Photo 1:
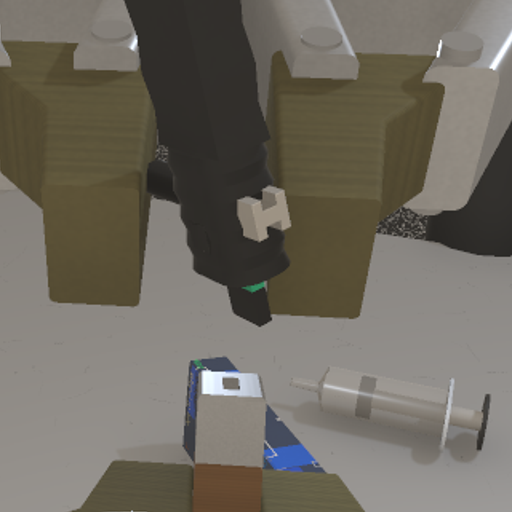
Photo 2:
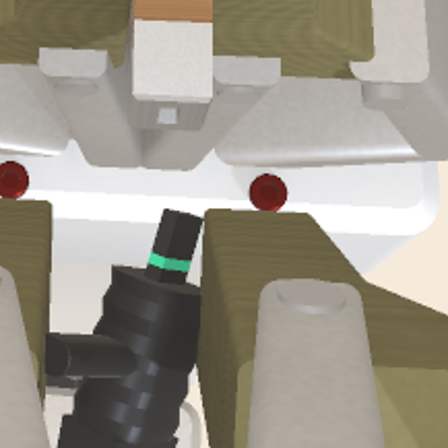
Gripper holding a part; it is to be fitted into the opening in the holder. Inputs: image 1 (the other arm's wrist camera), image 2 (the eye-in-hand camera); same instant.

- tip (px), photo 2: [184, 213]
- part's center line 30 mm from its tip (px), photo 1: [187, 25]

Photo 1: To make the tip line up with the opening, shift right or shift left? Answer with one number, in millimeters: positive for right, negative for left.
-2

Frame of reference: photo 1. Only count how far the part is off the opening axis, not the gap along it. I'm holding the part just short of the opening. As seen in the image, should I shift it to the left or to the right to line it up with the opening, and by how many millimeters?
To the left, 2 mm

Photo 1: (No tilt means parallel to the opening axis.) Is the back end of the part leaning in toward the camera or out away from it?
toward

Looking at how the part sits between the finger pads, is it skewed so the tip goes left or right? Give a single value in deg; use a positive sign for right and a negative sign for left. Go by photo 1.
15
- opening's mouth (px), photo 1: [231, 383]

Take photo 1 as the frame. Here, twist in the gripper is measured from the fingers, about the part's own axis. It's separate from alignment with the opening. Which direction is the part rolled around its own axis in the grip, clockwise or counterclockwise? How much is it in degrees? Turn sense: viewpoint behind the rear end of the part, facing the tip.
counterclockwise, 35°

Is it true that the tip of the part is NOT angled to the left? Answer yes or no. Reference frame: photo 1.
yes

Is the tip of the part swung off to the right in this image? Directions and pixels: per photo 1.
Yes.

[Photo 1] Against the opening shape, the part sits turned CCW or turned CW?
CCW

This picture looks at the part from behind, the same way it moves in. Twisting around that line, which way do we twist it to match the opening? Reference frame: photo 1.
Clockwise.
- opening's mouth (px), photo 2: [168, 116]

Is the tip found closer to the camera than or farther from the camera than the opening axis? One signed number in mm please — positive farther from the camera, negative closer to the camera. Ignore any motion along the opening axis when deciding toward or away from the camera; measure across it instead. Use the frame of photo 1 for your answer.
-3

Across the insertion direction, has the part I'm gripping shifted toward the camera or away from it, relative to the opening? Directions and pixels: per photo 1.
It has shifted toward the camera.
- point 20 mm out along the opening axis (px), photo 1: [240, 192]
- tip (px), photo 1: [252, 317]
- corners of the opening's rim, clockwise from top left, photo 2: [160, 107], [180, 108], [176, 123], [157, 123]
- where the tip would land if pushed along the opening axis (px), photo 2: [184, 126]
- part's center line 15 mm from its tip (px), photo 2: [135, 381]
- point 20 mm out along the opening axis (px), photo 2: [165, 353]
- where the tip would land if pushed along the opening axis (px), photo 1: [248, 392]
